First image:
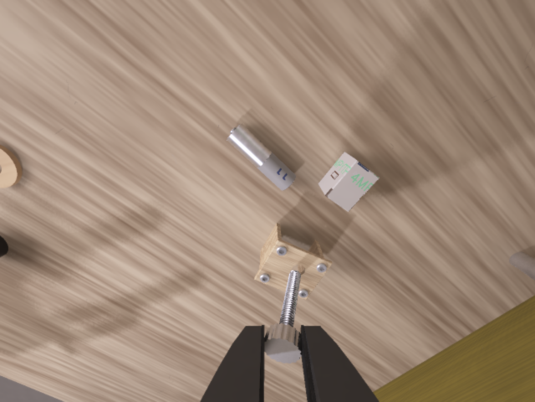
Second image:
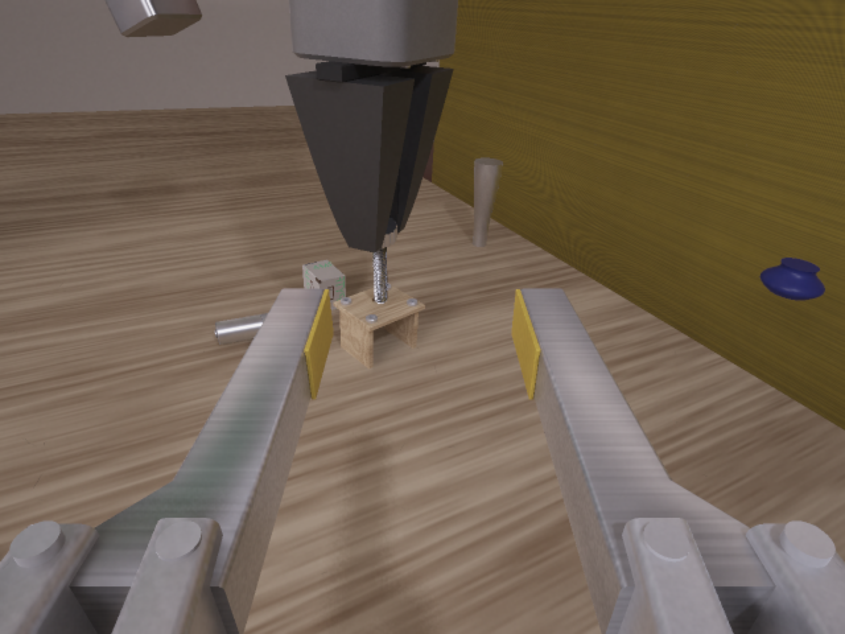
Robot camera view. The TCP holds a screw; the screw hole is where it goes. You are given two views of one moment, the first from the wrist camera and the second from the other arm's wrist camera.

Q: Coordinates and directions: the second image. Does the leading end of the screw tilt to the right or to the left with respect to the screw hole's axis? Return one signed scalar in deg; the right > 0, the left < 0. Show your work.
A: Leading end at (381, 299)
30 mm back along its center line: (380, 259)
If it were straight, that would be at (381, 253)
The difference has a component of 1.6 px to the left
At about 1.79 px/mm, that's 1.6 / 1.79 = 0.9 mm
Its back end leans asin(0.9 / 30) = 2° that way, so its leading end points to the right
=> 2
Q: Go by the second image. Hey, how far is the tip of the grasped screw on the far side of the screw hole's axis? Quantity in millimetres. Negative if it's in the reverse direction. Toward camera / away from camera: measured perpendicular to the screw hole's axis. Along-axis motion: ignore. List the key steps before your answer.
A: The second image: leading end at (381, 299), screw hole at (379, 299)
The first image: leading end at (295, 274), screw hole at (298, 270)
Let g be the gap along the axis, d the offset away from the second image's camera, and s the offset to the right in the second image
s ≈ 0.8 mm
In the second image it looks 0.3 mm out along the axis: 0.87 g + 0.49 d = 0.3
In the first image it looks -2.6 mm across the axis (right is positive): 0.97 d + 0.24 s = -2.6
Solving: g = 2.0 mm, d = -2.9 mm
=> -2.9
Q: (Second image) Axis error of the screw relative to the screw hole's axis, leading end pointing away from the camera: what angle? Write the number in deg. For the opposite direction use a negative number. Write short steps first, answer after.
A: If it were straight, the screw would be seen about 61° from end-on
It's seen about 47° from end-on
Its back end leans 61 - 47 = 14° nearer to the camera, so its leading end points further from the camera
=> 14
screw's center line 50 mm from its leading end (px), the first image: (282, 345)
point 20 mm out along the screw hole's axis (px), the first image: (302, 291)
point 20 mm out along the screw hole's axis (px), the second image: (380, 270)
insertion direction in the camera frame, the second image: [-0.05, 0.85, 0.52]
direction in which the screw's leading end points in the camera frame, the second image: [-0.04, 0.71, 0.71]
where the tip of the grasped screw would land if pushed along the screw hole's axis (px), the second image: (381, 302)
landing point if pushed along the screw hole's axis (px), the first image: (295, 272)
